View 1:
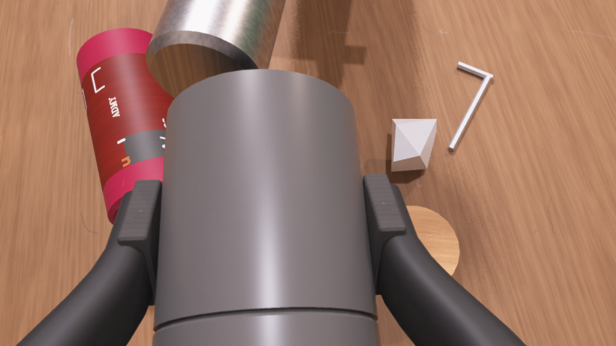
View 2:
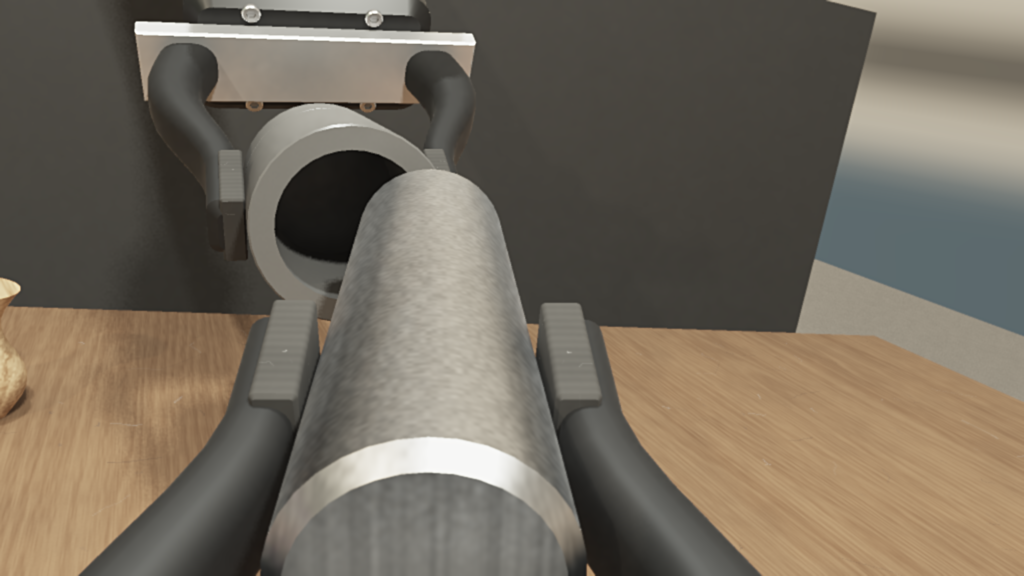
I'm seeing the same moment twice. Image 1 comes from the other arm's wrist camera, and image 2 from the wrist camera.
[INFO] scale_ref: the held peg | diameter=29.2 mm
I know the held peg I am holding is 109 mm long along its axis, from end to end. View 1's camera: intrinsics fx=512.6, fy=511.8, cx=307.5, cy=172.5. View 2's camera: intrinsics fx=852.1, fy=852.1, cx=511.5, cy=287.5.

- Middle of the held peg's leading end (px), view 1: x=202, y=80
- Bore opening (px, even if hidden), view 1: x=262, y=123
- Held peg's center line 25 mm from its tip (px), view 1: x=226, y=9
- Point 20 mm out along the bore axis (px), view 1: x=260, y=54
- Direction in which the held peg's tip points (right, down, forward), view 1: [-0.16, 0.86, -0.49]
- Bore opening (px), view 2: x=353, y=226
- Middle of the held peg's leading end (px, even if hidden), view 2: x=430, y=236
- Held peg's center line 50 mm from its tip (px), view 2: x=429, y=331
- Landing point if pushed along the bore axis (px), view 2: x=418, y=225
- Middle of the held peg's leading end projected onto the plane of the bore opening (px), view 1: x=201, y=124

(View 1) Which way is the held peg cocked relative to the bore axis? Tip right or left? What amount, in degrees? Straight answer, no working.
Left, 13°

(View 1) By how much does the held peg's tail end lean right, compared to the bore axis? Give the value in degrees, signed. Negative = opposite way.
13

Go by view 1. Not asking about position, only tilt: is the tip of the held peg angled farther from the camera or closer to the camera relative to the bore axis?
Closer

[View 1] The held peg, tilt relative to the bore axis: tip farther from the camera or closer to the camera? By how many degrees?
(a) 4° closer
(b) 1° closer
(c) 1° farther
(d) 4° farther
a

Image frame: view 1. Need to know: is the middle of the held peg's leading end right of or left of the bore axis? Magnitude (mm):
Left, 14.1 mm

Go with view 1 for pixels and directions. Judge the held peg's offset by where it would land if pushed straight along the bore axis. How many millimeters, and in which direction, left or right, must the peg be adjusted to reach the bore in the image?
14.1 mm, right

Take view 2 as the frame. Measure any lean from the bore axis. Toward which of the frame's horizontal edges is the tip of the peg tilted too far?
Toward the top edge
